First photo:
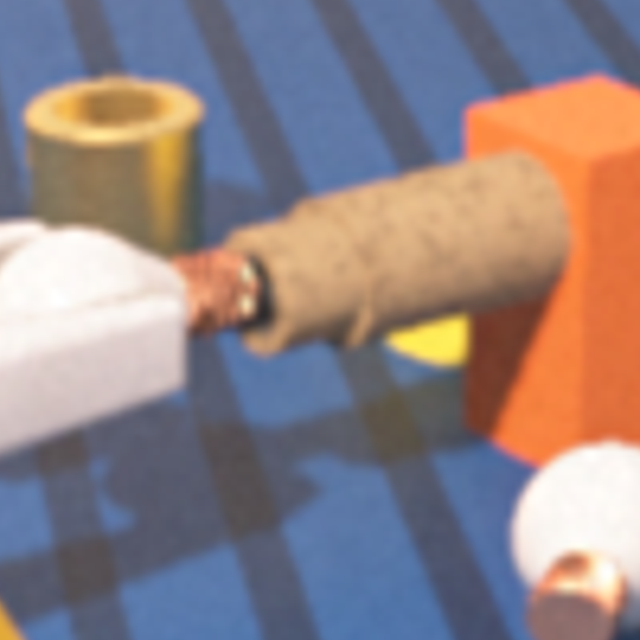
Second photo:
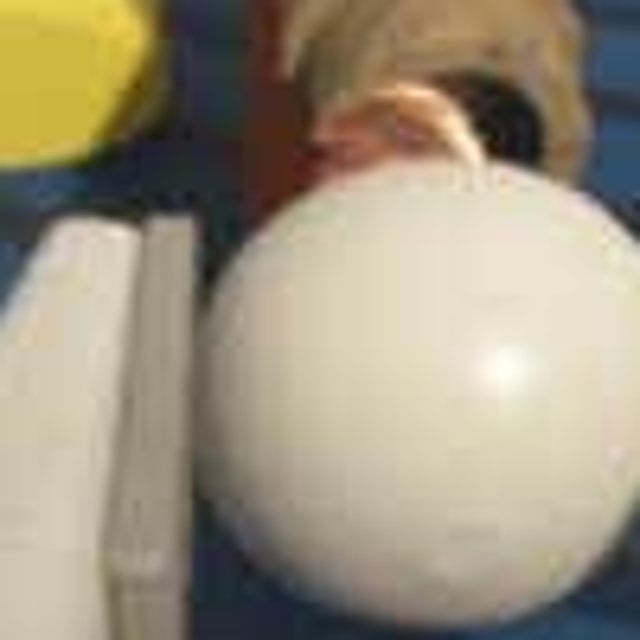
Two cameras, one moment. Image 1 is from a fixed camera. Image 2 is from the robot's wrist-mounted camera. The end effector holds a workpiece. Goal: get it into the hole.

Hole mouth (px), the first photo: (252, 294)
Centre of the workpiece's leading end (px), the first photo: (235, 288)
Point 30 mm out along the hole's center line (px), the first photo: (75, 340)
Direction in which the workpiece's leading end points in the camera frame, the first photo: [0.88, -0.20, 0.44]
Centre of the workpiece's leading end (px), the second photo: (395, 158)
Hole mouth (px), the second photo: (454, 150)
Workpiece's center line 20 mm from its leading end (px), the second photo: (425, 321)
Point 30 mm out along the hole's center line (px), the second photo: (520, 431)
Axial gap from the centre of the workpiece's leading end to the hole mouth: 0.4 mm
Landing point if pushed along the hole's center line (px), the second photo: (394, 155)
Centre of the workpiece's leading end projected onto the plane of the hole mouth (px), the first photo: (237, 287)
